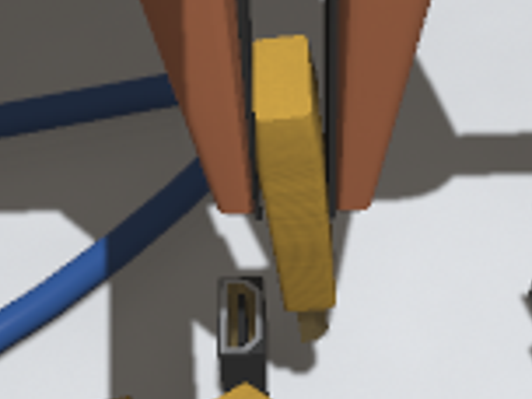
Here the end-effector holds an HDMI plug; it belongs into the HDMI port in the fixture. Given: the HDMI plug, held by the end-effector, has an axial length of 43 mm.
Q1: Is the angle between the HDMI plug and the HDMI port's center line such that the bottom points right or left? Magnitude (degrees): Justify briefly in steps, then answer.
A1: Bottom at [313, 307]
30 mm back along its center line: [293, 164]
If it were straight, that would be at [311, 145]
The difference has a component of 19.2 px left
At about 7.39 px/mm, that's 19.2 / 7.39 = 2.6 mm
Its rear end leans asin(2.6 / 30) = 5° that way, so its bottom points right
Final answer: Right, 5°
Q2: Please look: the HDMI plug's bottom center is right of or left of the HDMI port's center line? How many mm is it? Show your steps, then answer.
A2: Bottom at [313, 307], HDMI port at [240, 315]
Gap along the axis ≈ 2.2 mm
Pushed straight in, it lands at [313, 316]
Its miss has a component of 72.8 px right
Scale that way ≈ 5.9 px/mm
Offset = 72.8 / 5.9 = 12.3 mm
Final answer: Right, 12.3 mm
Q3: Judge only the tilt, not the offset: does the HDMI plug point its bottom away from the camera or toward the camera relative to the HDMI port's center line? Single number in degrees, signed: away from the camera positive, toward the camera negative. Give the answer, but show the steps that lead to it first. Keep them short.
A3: If it were straight, the HDMI plug would be seen about 44° from end-on
It's seen about 38° from end-on
Its rear end leans 44 - 38 = 6° toward the camera, so its bottom points away from the camera
Final answer: +6
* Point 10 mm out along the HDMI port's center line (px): [235, 269]
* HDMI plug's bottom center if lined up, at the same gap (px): [239, 305]
